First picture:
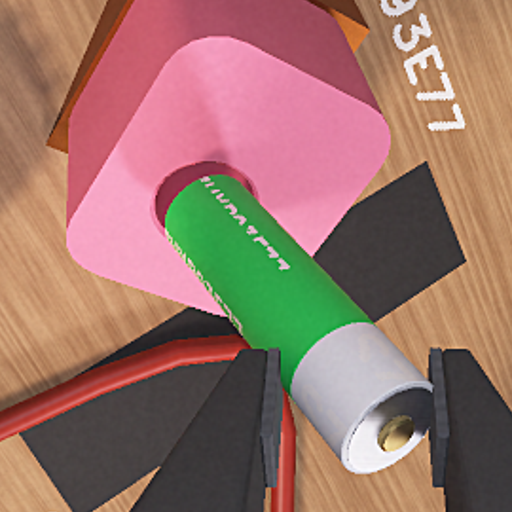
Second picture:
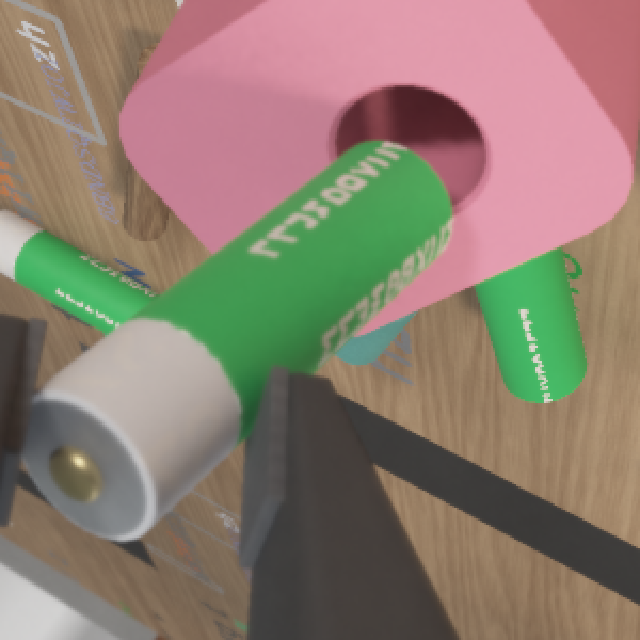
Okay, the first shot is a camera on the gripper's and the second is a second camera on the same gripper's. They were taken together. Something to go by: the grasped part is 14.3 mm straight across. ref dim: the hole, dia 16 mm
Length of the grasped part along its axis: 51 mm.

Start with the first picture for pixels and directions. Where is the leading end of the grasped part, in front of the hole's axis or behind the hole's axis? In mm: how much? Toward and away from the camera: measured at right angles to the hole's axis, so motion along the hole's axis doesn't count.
2.5 mm in front

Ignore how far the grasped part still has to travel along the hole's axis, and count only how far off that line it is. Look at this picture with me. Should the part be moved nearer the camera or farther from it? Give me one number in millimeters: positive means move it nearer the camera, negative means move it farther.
-2.5 mm

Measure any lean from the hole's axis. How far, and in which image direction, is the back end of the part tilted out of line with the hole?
20° to the right

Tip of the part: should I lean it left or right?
Right.

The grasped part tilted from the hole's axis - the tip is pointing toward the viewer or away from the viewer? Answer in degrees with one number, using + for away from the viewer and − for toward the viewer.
-1

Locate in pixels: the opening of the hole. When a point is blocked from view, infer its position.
(205, 206)

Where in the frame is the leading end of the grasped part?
(206, 213)

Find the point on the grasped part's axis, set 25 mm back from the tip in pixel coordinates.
(287, 308)

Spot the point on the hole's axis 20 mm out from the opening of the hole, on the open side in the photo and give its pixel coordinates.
(219, 288)

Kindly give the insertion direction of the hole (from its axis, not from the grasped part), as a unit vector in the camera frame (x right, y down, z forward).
[-0.22, -0.61, 0.76]

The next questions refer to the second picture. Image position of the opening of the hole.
(408, 155)

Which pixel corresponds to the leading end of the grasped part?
(392, 204)

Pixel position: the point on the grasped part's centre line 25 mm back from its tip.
(257, 319)

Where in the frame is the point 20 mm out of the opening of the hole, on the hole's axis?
(372, 274)

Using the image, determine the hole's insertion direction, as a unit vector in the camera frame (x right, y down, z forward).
[0.23, -0.67, 0.70]

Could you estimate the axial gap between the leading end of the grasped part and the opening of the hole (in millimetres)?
5.4

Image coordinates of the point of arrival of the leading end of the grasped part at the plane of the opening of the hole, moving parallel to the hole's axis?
(402, 174)

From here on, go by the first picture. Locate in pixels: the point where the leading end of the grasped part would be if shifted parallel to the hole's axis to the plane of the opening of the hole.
(203, 193)

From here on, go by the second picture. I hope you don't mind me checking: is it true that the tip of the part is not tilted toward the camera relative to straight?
Yes

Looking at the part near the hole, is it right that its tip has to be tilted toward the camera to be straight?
Yes
